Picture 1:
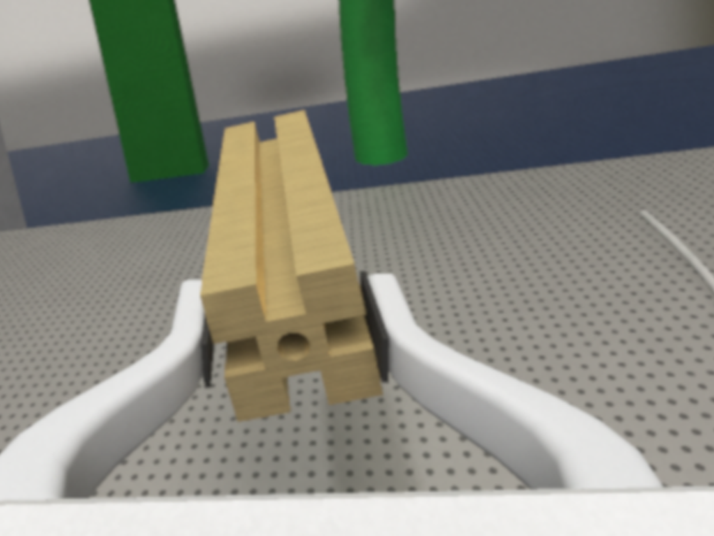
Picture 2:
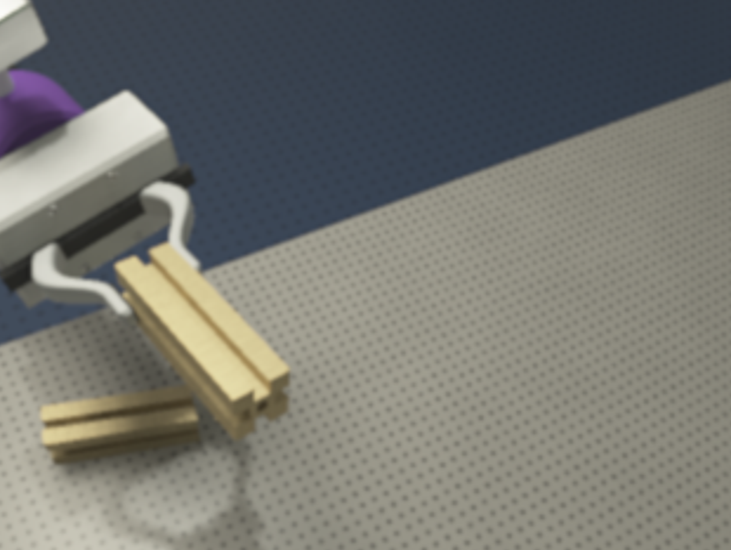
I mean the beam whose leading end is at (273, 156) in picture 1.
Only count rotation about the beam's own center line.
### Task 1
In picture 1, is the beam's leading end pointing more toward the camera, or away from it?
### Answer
away
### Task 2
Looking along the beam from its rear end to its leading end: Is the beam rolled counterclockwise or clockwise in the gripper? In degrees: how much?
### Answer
counterclockwise, 11°
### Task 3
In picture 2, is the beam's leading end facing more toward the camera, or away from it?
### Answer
toward
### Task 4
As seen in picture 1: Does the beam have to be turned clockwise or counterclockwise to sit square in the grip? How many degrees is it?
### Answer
clockwise, 11°
